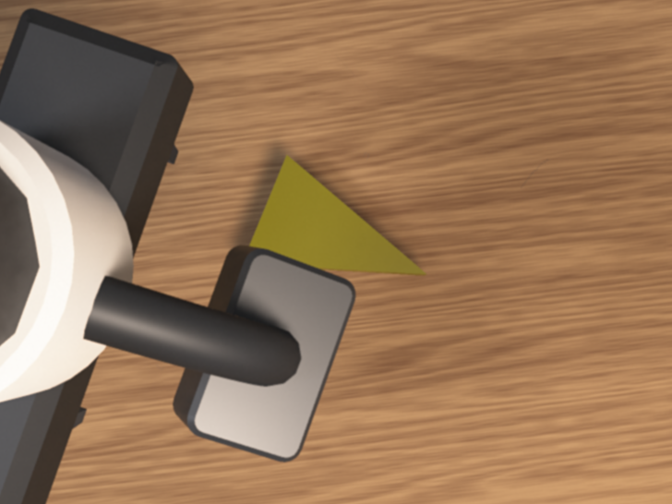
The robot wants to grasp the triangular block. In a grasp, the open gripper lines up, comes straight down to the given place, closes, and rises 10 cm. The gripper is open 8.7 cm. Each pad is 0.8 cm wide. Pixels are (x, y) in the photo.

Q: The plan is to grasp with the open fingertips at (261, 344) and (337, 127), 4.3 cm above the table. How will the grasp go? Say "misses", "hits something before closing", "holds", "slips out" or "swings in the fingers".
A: misses
